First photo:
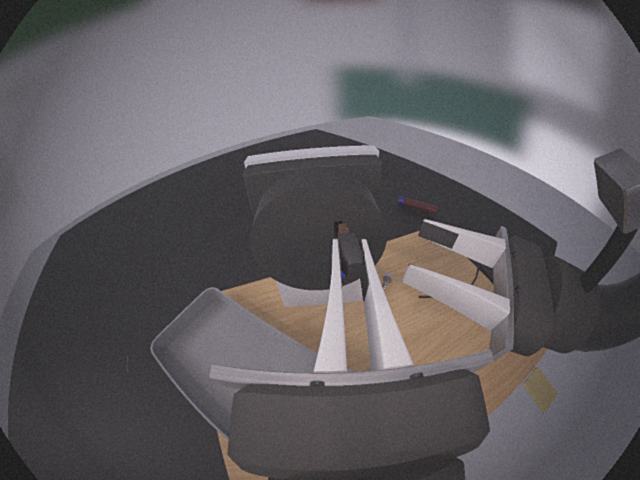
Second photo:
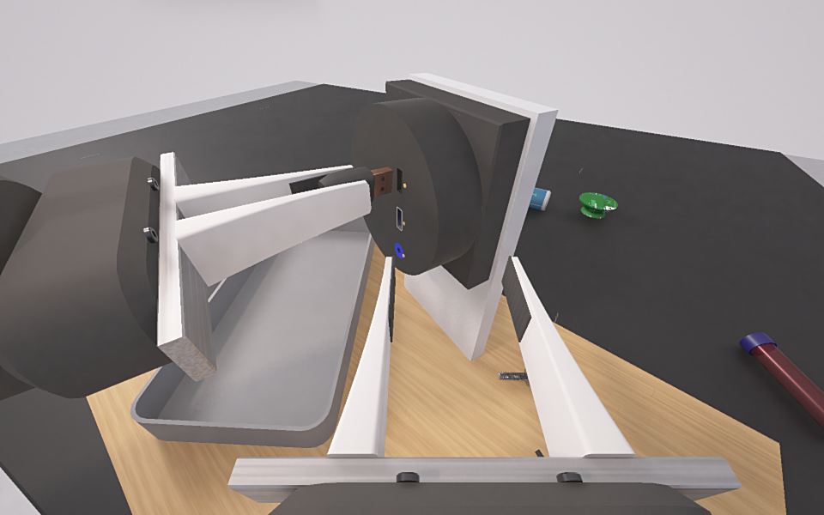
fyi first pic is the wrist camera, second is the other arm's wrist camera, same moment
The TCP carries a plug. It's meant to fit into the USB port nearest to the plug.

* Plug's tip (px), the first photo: (341, 231)
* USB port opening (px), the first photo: (338, 229)
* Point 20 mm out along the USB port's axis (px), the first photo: (342, 250)
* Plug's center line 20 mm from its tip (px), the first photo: (348, 252)
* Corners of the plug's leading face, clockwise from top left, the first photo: (338, 223), (345, 223), (344, 239), (337, 239)
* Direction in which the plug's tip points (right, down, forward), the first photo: [-0.12, -0.59, 0.80]
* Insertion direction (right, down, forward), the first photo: [-0.06, -0.64, 0.76]
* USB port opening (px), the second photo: (399, 181)
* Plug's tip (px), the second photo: (389, 179)
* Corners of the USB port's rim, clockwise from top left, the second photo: (396, 167), (402, 171), (402, 194), (396, 190)
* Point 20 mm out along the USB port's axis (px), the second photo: (364, 190)
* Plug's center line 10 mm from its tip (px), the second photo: (372, 183)
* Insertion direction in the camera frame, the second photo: [0.83, -0.33, 0.44]
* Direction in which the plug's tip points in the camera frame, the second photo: [0.79, -0.32, 0.52]
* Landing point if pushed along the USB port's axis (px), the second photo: (401, 177)
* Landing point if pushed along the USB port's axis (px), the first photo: (340, 225)
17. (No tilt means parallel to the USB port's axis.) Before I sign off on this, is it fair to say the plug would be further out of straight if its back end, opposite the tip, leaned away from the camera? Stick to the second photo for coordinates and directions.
No
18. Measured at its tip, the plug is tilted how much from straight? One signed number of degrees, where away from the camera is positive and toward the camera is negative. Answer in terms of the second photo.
+4.9°
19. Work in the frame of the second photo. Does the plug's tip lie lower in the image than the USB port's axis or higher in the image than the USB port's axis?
Higher
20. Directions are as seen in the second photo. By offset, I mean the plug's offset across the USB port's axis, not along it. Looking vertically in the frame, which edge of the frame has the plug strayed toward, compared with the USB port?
The top edge
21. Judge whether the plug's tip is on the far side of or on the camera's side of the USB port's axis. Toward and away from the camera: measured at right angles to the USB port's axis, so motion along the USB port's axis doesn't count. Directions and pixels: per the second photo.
Camera's side
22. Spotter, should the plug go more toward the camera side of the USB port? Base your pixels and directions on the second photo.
No
